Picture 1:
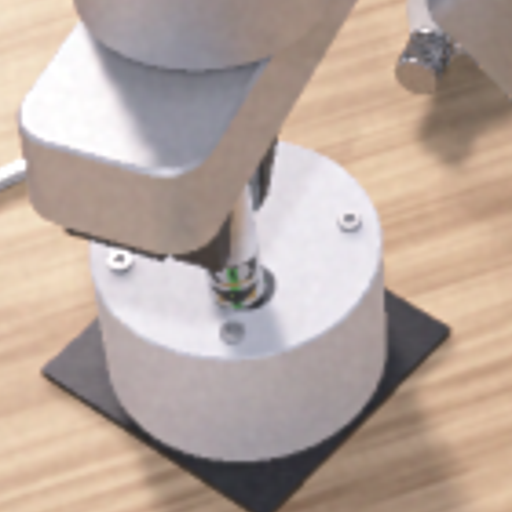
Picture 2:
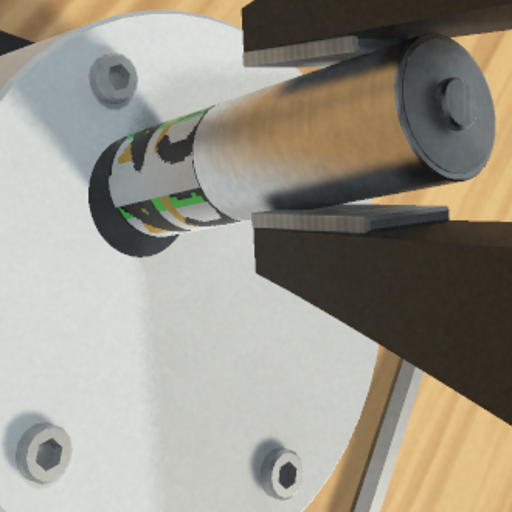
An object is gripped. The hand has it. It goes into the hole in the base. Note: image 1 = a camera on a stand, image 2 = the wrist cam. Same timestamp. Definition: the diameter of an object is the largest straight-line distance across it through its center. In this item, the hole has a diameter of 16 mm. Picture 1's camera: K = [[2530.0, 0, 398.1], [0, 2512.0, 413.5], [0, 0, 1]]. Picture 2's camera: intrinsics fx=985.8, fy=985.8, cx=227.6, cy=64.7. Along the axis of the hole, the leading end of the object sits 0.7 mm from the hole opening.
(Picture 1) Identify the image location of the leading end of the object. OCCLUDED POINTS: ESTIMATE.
[236, 287]
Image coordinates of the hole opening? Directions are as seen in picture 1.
[245, 286]
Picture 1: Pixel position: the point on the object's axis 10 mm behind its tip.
[232, 264]
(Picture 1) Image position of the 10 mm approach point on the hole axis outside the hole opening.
[242, 260]
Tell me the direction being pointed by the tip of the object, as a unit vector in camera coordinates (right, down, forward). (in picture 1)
[0.04, 0.53, 0.85]
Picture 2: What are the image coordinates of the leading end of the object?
[153, 182]
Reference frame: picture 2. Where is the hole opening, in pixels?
[141, 195]
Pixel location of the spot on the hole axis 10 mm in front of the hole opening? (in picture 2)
[186, 190]
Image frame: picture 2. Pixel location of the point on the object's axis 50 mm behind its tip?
[450, 105]
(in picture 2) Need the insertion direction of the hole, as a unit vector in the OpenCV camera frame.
[-0.63, 0.16, 0.76]
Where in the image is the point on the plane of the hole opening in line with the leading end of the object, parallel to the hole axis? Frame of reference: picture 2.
[150, 183]
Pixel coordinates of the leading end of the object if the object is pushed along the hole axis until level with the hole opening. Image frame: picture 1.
[236, 288]
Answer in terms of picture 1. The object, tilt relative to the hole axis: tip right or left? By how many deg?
Right, 1.9°
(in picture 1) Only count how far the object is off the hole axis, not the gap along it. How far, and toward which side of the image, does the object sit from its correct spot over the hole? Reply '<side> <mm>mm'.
left 2mm
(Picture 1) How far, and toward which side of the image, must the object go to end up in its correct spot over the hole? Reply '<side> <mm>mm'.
right 2mm
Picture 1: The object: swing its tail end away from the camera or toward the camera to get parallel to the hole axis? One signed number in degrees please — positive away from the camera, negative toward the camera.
4.2
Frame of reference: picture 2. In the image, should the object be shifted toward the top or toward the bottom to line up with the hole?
Toward the bottom
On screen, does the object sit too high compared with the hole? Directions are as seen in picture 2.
Yes
